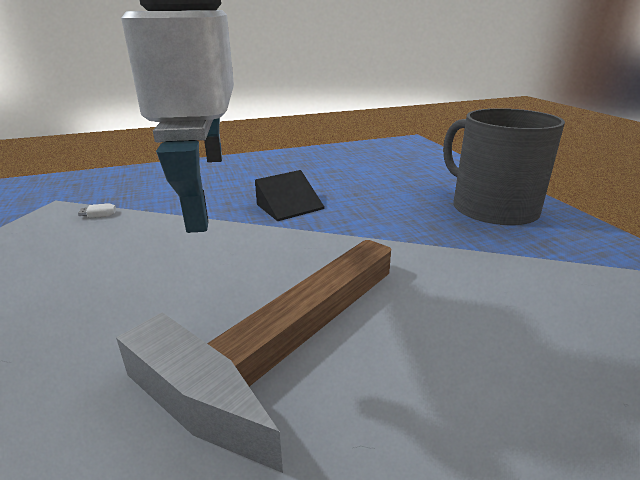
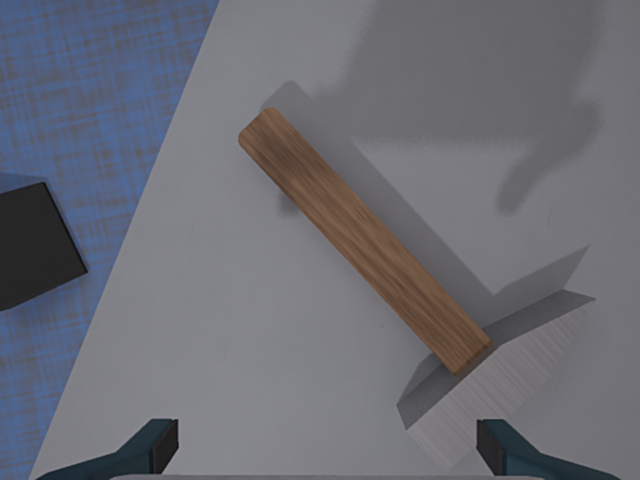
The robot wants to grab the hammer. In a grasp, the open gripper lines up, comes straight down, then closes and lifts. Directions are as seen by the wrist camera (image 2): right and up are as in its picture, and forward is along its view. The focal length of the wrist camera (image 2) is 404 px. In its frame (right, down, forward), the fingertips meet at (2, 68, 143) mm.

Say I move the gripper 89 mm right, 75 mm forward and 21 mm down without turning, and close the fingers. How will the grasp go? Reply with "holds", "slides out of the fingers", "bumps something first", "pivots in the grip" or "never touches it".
pivots in the grip

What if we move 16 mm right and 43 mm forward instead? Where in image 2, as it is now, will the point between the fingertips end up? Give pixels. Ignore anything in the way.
(360, 388)
